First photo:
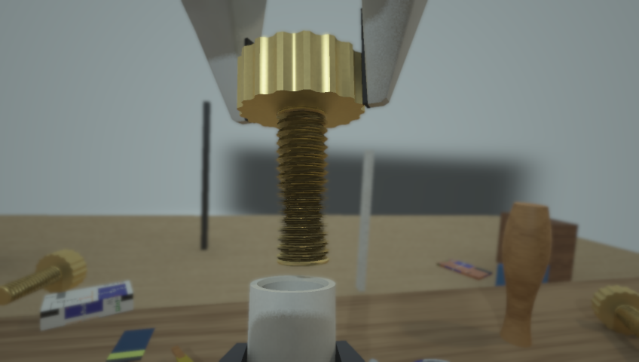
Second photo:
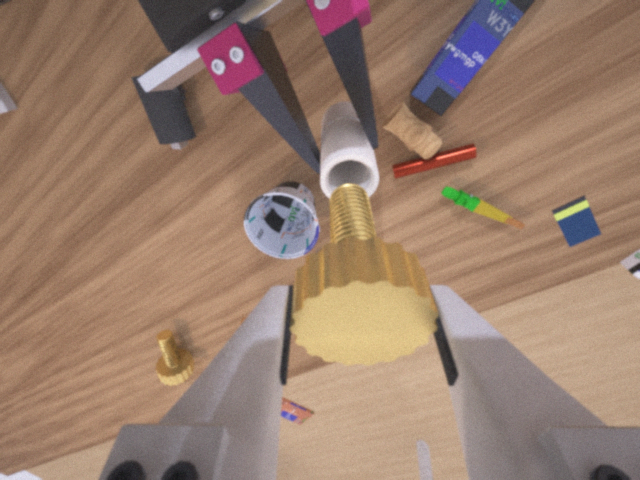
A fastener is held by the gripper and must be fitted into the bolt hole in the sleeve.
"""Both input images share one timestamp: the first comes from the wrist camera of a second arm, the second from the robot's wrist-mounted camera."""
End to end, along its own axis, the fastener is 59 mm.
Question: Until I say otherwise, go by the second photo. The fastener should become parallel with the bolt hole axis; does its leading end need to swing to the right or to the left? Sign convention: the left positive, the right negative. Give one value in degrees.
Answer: -1
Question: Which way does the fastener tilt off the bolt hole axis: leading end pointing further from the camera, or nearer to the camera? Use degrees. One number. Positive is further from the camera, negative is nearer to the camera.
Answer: 2
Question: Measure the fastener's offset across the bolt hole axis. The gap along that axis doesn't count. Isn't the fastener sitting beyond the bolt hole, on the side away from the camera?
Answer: Yes
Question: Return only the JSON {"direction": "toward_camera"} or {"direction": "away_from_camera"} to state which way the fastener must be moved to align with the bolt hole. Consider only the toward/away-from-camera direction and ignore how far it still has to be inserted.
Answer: {"direction": "toward_camera"}
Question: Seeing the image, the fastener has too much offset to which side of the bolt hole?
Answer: The left
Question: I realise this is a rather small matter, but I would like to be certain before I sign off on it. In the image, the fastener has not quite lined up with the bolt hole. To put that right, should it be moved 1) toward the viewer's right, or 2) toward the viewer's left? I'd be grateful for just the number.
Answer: 1
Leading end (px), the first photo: [303, 262]
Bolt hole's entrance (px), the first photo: [293, 282]
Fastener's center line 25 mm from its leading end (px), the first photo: [302, 176]
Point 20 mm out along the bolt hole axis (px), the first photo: [294, 209]
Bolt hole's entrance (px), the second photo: [349, 180]
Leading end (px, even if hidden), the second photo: [348, 199]
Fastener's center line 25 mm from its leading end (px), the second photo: [353, 241]
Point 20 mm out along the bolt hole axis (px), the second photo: [352, 212]
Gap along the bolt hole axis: 5 mm
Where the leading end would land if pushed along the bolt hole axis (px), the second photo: [348, 192]
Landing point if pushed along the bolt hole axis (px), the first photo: [302, 279]
